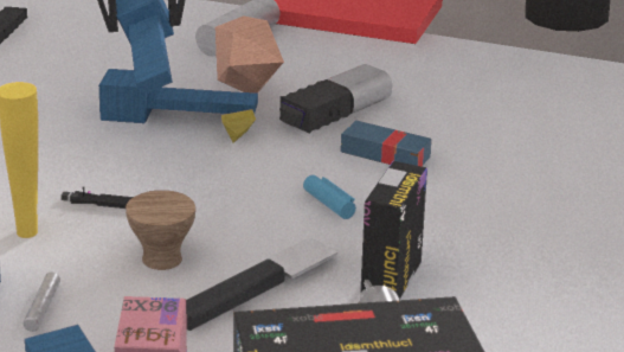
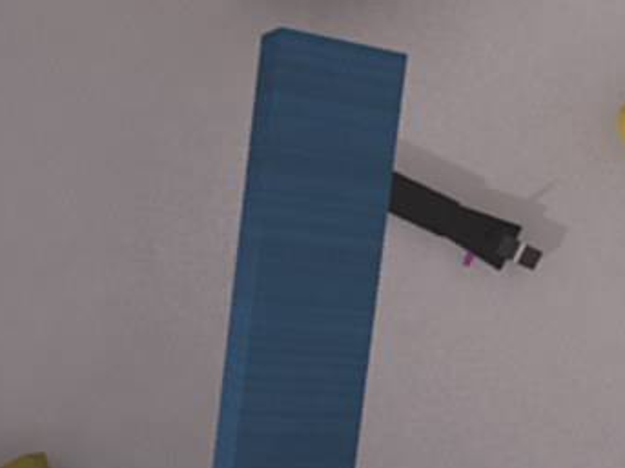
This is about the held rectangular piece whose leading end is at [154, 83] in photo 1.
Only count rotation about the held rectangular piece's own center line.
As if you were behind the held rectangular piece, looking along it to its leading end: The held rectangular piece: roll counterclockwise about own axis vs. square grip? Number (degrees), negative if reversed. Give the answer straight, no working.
-22
